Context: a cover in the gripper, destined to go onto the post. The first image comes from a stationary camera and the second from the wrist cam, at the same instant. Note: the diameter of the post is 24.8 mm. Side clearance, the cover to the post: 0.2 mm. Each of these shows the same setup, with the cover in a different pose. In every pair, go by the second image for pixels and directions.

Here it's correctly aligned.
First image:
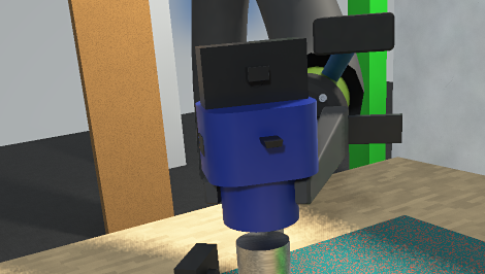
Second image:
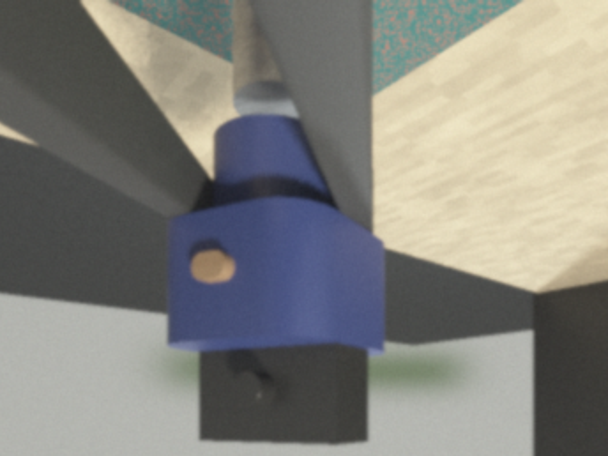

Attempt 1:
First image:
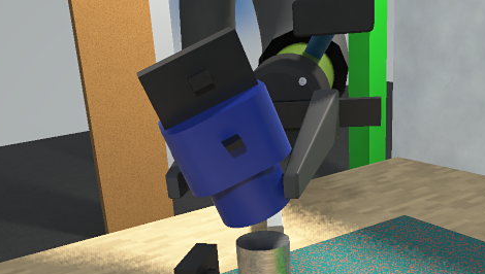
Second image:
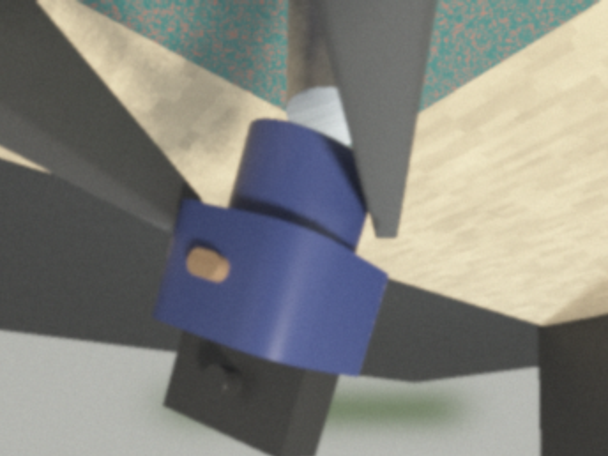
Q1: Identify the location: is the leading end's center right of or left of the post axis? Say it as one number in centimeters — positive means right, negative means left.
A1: -0.41
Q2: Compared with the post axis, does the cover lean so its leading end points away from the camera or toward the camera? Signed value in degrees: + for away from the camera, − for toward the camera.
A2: -13.3
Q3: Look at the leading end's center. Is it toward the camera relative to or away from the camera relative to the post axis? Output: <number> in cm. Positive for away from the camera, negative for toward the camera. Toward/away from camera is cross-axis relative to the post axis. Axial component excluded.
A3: -0.59

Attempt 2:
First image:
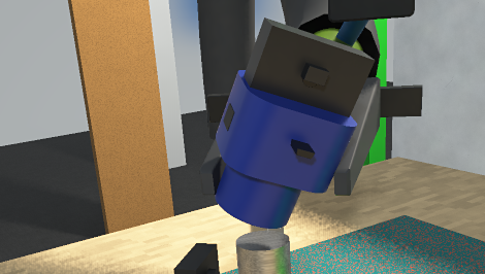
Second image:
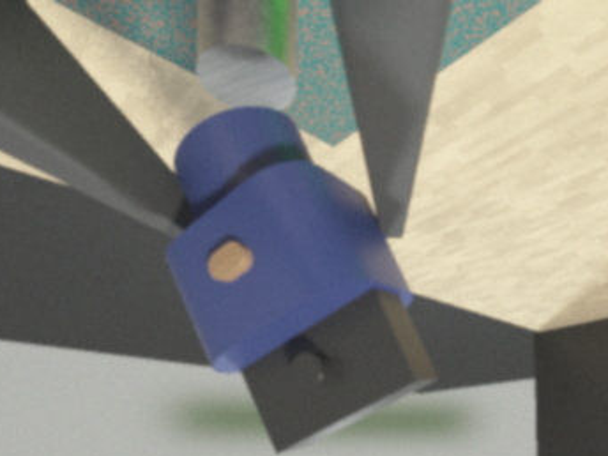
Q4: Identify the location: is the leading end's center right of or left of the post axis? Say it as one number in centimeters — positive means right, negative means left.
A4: -0.14
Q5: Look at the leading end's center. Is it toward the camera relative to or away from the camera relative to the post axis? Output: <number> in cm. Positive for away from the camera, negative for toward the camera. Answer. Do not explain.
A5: 0.53

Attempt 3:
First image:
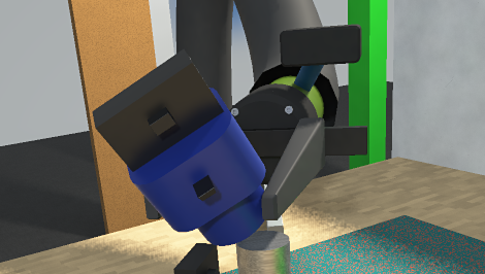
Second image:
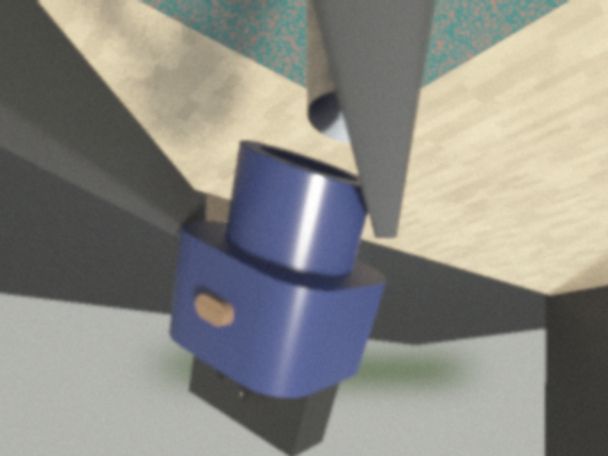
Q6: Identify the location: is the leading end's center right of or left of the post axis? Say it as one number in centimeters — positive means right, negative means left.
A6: -1.16
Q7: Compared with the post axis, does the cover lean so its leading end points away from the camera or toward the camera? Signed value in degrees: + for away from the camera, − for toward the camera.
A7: -30.5

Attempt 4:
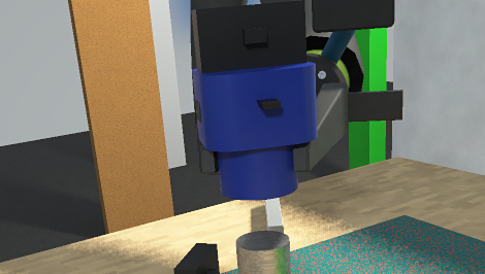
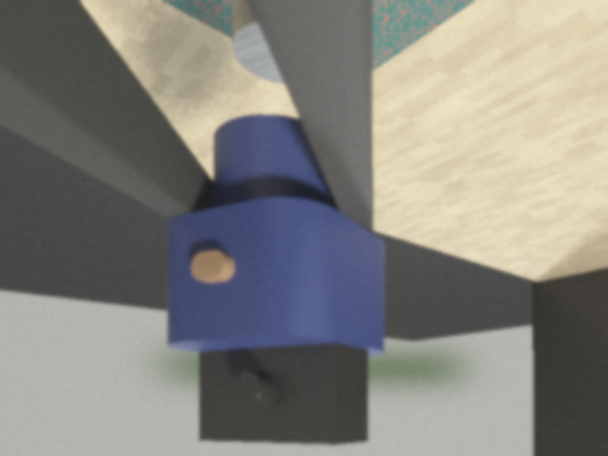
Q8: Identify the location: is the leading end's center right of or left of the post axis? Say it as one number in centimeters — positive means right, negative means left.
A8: 0.00
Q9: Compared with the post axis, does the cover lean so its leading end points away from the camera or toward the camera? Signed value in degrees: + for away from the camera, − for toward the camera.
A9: 0.2
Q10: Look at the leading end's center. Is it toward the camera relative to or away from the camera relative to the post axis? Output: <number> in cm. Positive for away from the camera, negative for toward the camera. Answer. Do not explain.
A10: 0.00

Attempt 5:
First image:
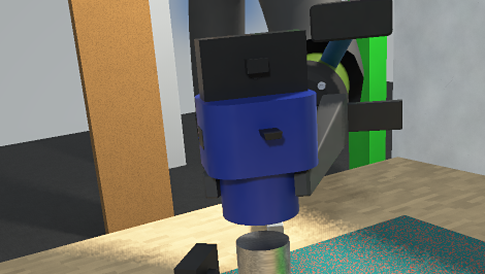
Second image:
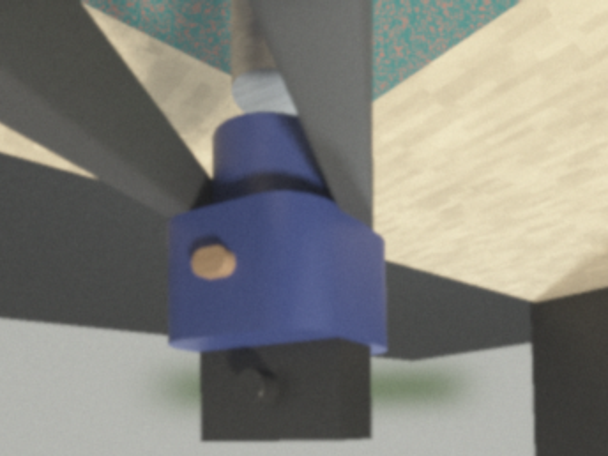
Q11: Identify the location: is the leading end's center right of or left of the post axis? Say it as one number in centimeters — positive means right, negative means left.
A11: 0.00
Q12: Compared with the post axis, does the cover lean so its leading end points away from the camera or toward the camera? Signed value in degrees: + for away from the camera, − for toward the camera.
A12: 0.0
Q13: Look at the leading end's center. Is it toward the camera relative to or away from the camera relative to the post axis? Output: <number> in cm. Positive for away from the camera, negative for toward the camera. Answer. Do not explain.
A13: -0.01
